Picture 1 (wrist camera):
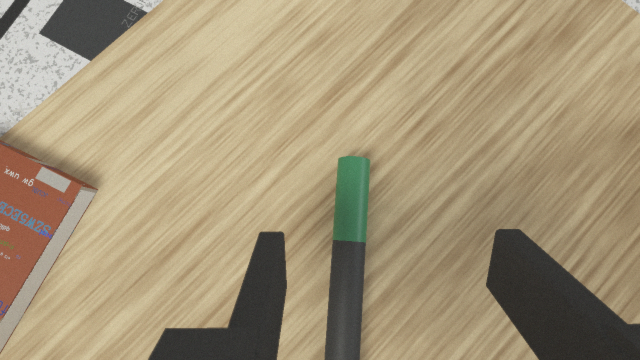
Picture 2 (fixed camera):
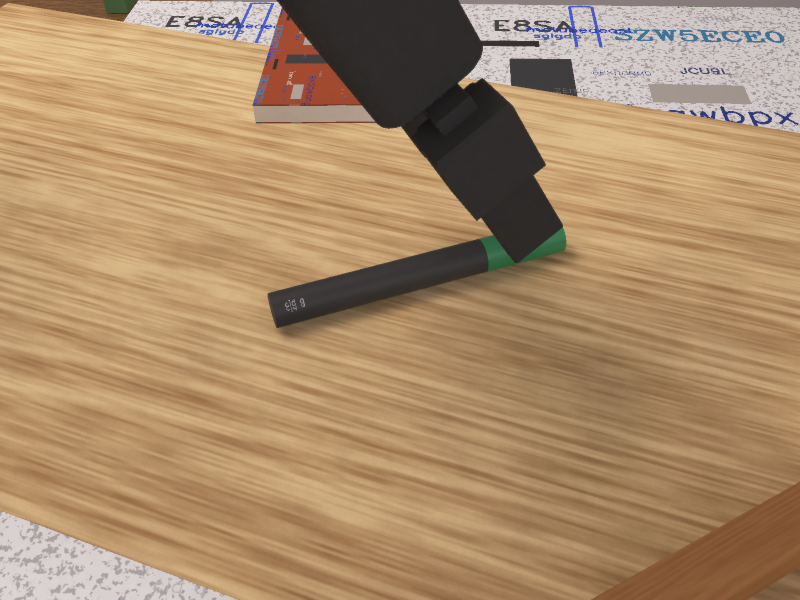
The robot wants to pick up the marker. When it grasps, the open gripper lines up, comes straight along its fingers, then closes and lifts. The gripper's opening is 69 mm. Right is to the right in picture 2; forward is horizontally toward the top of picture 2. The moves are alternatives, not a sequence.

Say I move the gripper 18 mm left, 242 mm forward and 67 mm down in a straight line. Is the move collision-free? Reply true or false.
false

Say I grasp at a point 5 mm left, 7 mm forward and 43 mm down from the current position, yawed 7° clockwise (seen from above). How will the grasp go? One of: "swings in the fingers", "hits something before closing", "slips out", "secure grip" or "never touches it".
secure grip

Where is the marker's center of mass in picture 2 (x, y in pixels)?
(422, 271)

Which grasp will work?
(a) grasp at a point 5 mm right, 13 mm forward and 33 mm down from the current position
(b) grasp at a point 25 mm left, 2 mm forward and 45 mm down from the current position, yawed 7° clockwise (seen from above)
(b)

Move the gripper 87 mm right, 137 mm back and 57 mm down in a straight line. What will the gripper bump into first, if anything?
The hammer

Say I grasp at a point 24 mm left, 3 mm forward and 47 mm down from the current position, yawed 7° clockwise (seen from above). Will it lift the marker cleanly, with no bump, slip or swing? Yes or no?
Yes

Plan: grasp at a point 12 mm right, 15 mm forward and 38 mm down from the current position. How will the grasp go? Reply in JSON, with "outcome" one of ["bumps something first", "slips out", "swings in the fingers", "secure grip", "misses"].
{"outcome": "slips out"}

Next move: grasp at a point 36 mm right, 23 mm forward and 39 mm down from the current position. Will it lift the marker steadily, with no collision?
No
